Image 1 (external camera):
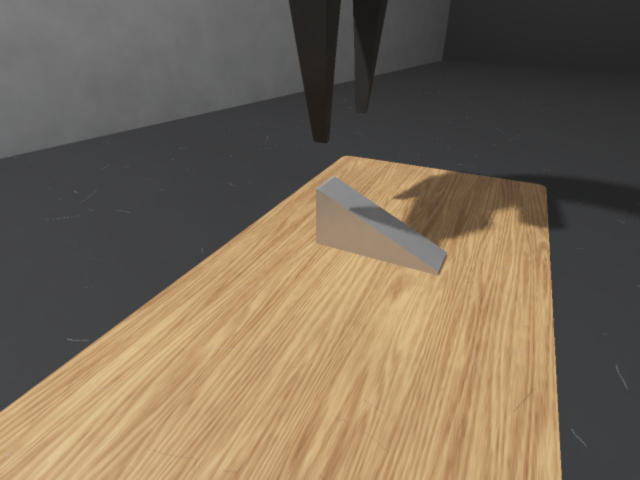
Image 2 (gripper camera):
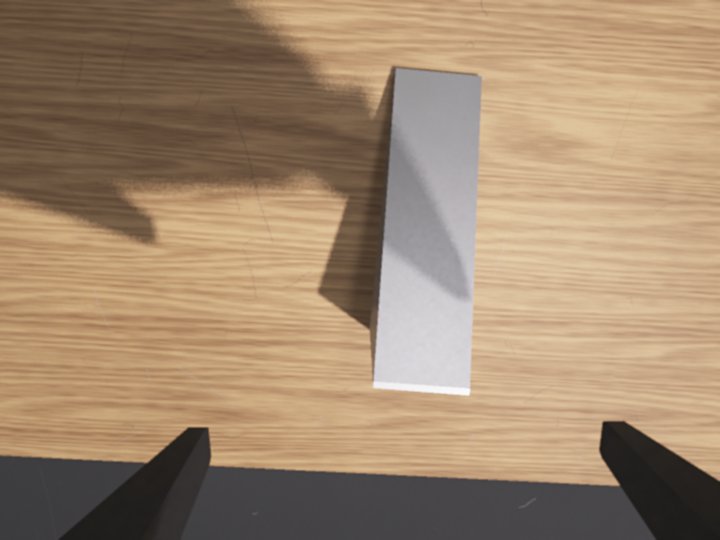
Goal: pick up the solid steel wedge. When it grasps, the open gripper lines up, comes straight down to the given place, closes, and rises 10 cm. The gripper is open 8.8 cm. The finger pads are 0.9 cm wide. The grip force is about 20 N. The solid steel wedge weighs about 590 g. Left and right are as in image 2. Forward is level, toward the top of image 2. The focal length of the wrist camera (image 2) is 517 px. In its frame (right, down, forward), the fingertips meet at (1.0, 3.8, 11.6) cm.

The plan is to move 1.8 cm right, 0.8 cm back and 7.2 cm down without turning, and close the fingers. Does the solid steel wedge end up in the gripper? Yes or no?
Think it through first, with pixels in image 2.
Open fingertips: (315, 346) and (556, 343)
Their height above the table: 1.8 cm
Way in: clear.
The fingers overlap it by 2.9 cm from their tips.
Width at the pads: 2.9 cm
Once gripped, the pads press on it head-on.
Weight: about 590 g
Center of mass: (421, 259), 3.3 cm horizontally from the middle of where it's gripped
The pads can hold that.
Answer: Yes
